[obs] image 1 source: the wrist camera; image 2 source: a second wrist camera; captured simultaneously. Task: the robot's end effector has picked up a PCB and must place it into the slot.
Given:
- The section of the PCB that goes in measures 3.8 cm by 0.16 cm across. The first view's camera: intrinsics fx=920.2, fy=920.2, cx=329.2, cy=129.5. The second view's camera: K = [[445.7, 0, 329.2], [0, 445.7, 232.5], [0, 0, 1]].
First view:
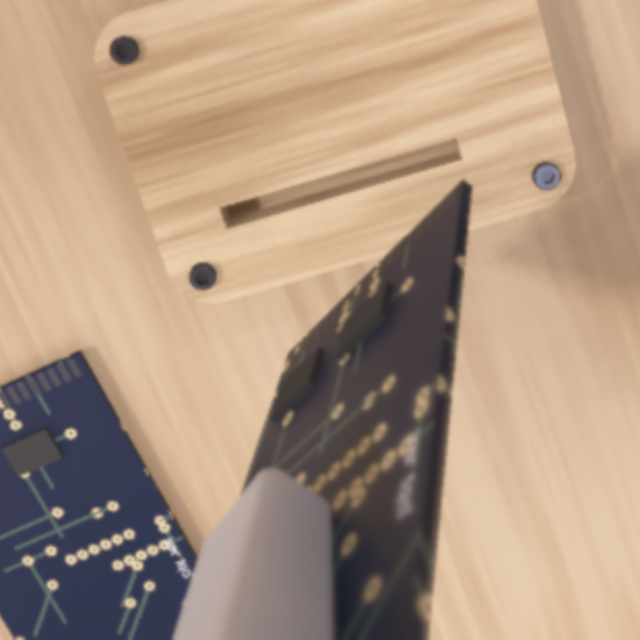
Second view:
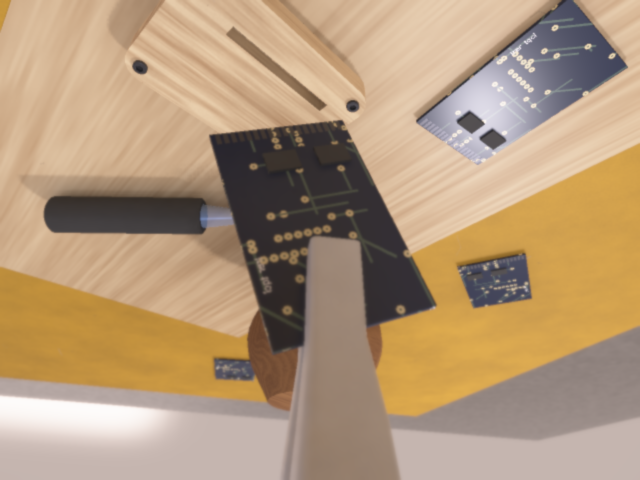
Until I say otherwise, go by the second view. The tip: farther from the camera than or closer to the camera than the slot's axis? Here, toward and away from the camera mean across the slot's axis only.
Closer
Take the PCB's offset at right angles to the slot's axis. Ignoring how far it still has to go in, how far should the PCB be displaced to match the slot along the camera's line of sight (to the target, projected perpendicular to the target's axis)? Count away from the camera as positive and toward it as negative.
+5 mm
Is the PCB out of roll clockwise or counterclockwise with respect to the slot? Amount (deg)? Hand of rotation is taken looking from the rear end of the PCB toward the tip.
Counterclockwise, 36°
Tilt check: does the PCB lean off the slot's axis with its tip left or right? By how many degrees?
Left, 20°
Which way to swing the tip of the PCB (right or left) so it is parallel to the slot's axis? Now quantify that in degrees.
Right, 20°
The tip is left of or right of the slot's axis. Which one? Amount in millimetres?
Right, 1 mm
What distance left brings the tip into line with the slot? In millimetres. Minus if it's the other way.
1
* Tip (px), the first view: (373, 274)
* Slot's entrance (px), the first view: (340, 183)
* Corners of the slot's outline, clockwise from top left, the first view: (219, 207), (456, 137), (462, 159), (226, 229)
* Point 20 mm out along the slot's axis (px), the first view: (344, 220)
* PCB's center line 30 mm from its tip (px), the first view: (331, 449)
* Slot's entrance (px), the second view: (280, 72)
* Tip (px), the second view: (278, 128)
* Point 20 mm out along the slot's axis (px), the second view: (276, 114)
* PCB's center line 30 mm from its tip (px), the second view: (313, 214)
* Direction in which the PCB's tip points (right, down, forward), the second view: [-0.34, -0.81, 0.48]
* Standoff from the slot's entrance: 31 mm
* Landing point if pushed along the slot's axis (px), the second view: (285, 59)
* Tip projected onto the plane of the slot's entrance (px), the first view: (361, 206)
